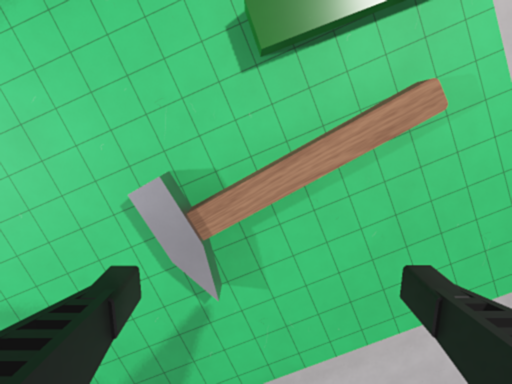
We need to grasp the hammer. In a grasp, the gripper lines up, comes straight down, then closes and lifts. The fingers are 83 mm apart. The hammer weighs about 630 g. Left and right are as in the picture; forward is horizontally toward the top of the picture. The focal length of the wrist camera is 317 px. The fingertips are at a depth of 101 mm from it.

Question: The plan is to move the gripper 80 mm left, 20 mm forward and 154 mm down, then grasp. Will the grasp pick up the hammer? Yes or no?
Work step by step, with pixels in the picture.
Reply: Open fingertips: (102, 161) and (210, 161)
Their height above the table: 17 mm
Way in: clear.
Between the pads: nothing. They close 5 mm to the side of it.
Answer: No
